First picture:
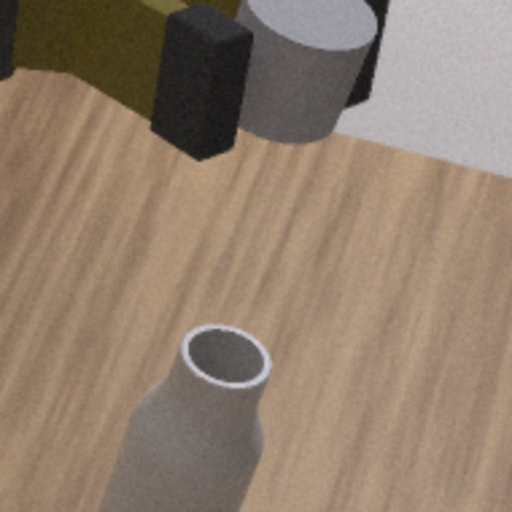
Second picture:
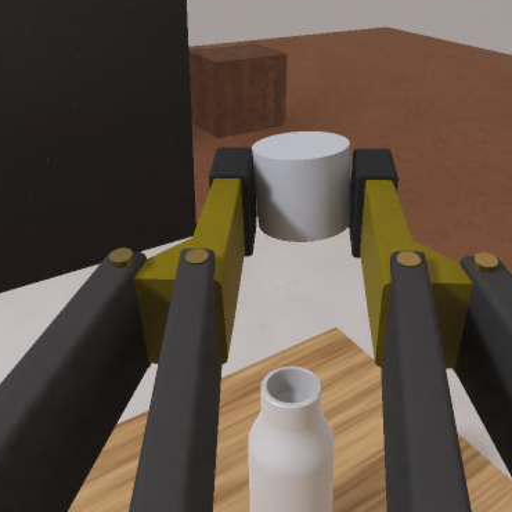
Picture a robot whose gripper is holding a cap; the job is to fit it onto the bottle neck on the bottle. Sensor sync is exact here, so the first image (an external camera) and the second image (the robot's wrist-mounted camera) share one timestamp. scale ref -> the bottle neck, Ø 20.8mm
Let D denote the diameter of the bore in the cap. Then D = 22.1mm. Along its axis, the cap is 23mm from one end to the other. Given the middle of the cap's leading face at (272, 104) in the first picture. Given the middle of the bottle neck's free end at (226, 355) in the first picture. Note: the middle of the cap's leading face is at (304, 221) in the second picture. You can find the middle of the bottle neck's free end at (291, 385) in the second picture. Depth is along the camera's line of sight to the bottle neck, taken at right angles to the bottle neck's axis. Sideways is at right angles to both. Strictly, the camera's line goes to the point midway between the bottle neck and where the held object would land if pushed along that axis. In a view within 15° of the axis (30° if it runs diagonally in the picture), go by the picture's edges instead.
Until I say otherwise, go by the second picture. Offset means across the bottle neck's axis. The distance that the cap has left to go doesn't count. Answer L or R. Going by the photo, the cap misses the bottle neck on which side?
R
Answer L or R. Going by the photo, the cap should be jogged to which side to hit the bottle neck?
L
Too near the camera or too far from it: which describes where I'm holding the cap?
Too near the camera.
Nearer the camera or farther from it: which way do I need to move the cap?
Farther from it.
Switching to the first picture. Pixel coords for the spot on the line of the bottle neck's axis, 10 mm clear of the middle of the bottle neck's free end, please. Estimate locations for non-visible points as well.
(238, 322)
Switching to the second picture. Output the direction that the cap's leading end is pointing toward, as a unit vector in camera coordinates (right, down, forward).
[0.06, 0.94, 0.34]
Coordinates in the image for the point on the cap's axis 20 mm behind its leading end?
(301, 155)
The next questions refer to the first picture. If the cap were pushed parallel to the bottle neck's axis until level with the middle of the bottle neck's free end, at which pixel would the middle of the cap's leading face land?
(188, 337)
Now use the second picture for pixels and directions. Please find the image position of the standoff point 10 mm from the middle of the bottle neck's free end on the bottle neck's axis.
(291, 360)
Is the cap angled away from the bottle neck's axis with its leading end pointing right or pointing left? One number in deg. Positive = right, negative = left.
4
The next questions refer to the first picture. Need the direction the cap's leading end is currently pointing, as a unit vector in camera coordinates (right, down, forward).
[-0.17, 0.67, 0.72]
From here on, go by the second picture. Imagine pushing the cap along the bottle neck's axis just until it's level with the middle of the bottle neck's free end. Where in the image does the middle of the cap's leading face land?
(302, 403)
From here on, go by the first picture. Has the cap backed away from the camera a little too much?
Yes
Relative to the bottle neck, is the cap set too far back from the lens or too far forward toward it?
Too far back from the lens, 2 mm.
